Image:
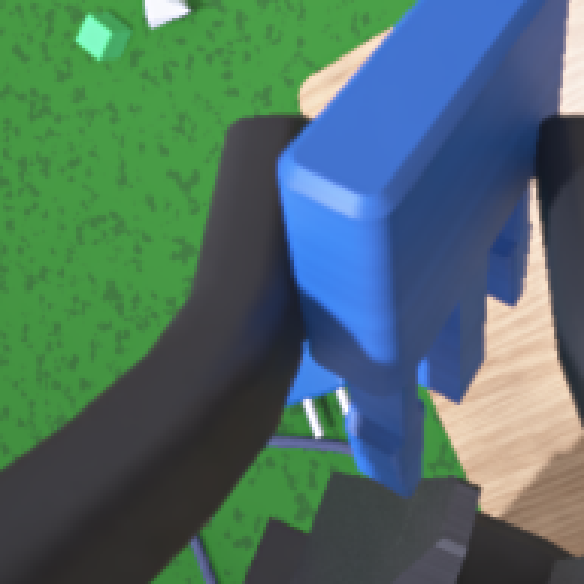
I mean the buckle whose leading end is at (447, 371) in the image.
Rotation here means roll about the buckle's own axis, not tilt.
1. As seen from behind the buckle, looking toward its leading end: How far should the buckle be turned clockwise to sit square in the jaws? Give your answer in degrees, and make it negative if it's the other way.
-30
